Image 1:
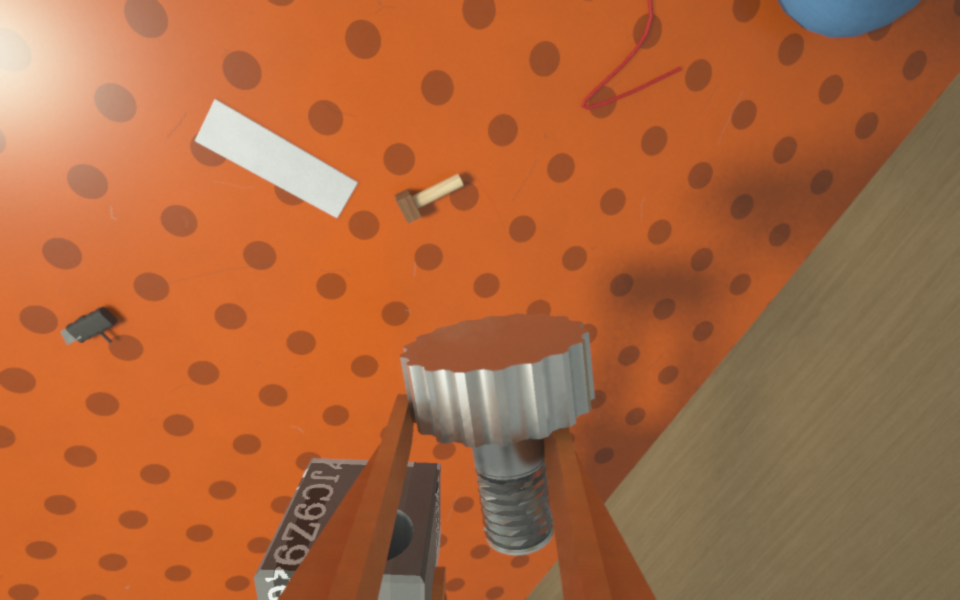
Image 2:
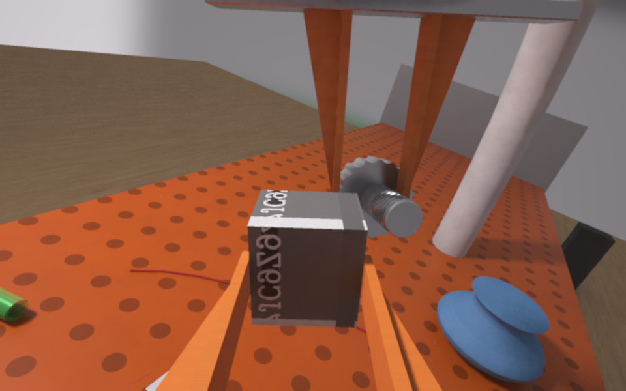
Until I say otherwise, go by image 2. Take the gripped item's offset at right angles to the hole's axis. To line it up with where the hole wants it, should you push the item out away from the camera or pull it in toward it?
Pull in

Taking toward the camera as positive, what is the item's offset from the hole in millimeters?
-10.8 mm

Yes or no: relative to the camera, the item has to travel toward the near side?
Yes

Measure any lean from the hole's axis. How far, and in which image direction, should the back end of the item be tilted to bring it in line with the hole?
12.7° to the right

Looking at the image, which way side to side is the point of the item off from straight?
Right

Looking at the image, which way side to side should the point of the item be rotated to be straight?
Left

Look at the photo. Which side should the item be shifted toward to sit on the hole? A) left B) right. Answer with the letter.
A

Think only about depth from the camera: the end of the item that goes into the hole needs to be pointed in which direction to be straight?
Away from the camera

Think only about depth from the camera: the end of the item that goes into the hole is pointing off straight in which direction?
Toward the camera

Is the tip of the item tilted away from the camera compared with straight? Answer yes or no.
no
